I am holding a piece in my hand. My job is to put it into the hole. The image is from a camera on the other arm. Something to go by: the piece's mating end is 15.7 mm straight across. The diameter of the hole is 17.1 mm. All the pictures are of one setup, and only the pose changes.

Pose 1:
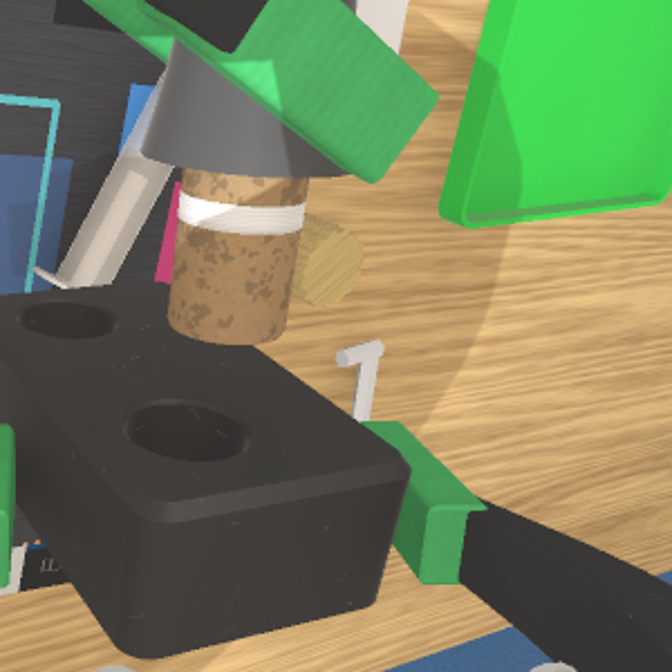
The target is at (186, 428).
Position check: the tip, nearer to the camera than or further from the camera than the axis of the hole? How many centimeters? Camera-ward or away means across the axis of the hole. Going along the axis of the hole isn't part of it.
Further, 0.33 cm
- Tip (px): (225, 326)
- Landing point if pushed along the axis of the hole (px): (210, 421)

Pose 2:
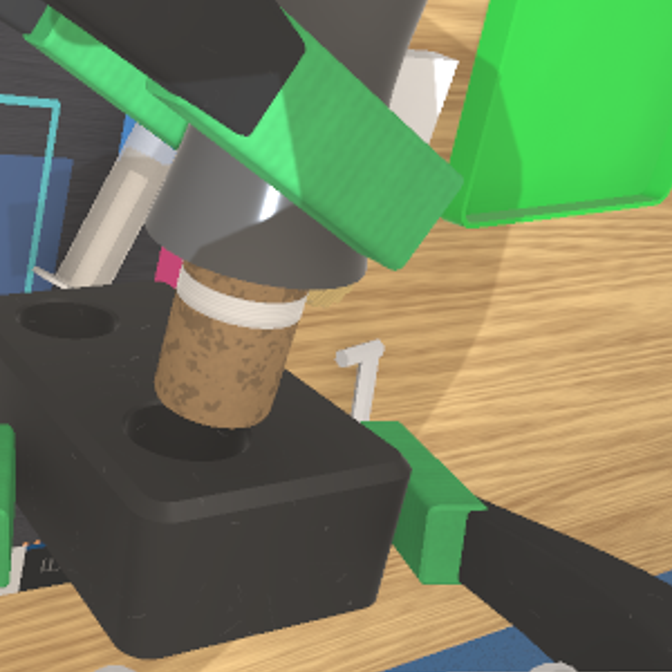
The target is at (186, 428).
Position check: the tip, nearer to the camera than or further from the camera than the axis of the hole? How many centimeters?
Nearer, 0.36 cm
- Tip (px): (210, 398)
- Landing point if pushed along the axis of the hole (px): (203, 443)

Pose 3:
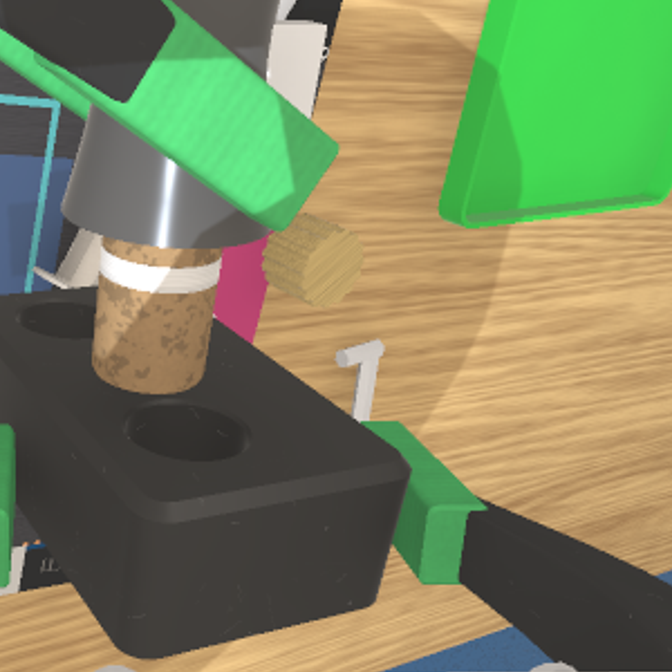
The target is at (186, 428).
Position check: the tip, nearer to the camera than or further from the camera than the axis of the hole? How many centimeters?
Further, 0.32 cm
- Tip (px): (147, 369)
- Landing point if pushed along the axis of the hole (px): (142, 412)

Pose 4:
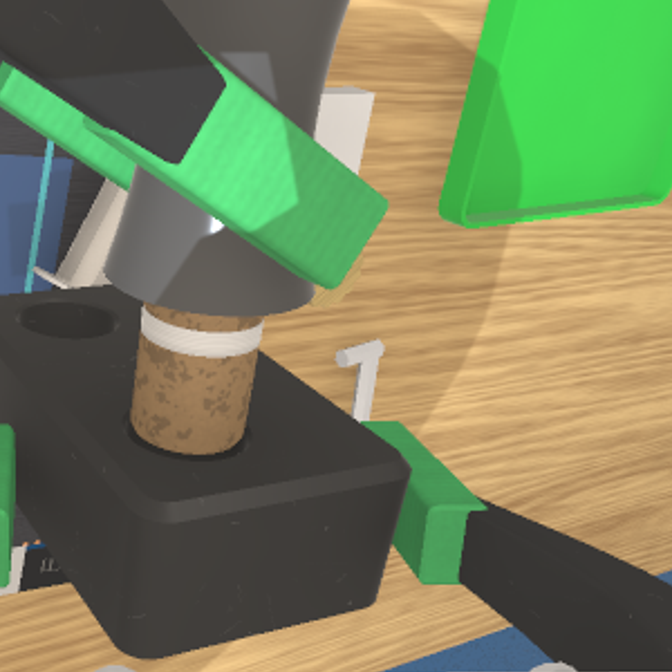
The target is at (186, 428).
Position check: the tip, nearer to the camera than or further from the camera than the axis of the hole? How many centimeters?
0.00 cm
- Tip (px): (186, 427)
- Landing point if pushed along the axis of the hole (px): (186, 428)

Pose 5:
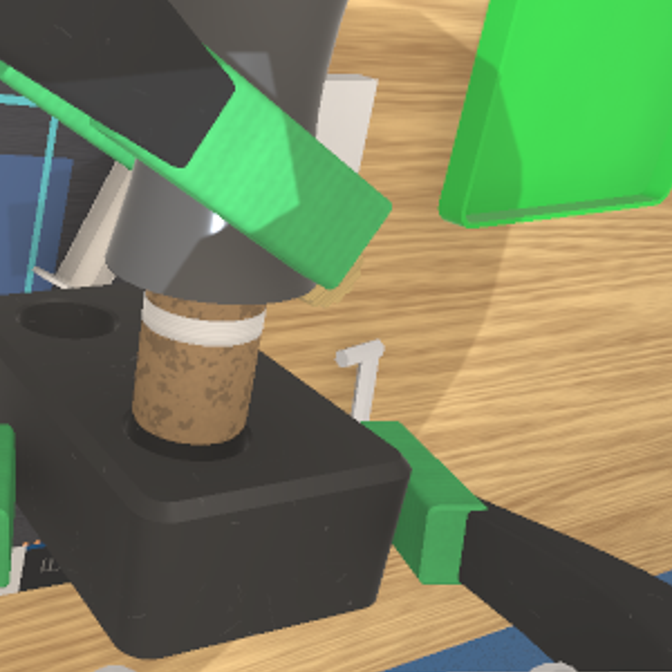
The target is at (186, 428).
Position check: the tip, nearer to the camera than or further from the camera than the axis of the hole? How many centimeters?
0.00 cm
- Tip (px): (188, 418)
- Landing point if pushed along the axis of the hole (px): (186, 428)

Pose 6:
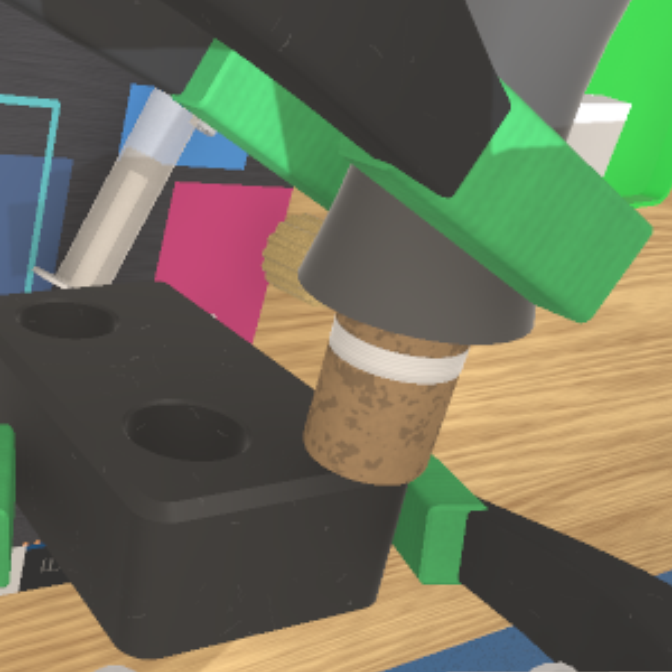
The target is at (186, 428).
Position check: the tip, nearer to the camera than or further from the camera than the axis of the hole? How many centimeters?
Nearer, 0.44 cm
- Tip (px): (362, 453)
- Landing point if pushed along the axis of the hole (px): (357, 475)

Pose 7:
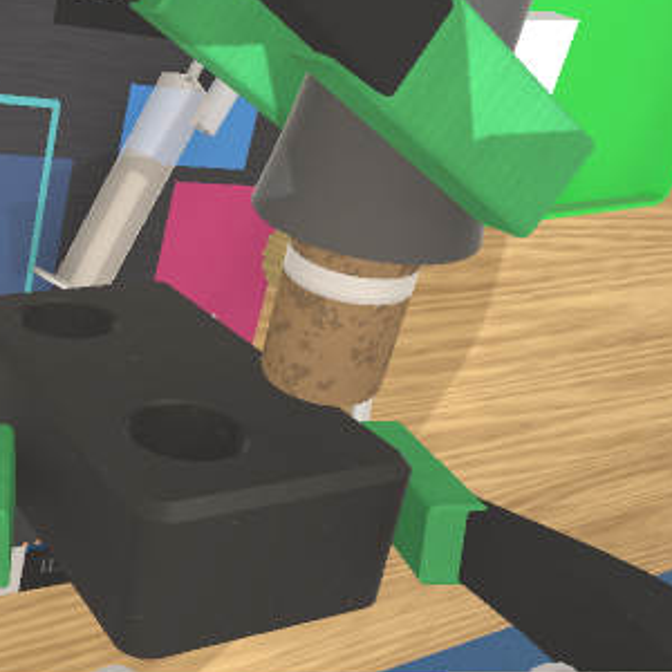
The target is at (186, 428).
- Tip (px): (319, 375)
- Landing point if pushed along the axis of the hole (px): (304, 446)

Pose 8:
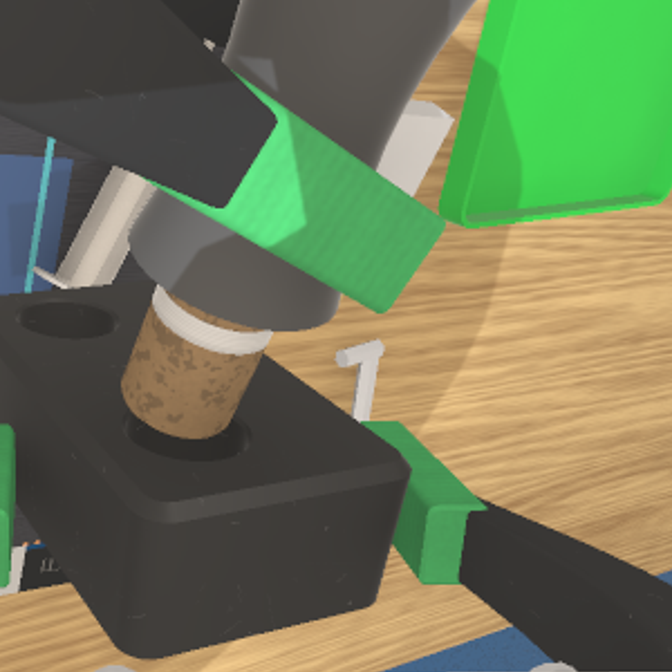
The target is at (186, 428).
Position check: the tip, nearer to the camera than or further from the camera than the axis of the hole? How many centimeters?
Nearer, 0.14 cm
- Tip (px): (174, 401)
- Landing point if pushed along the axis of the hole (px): (170, 431)
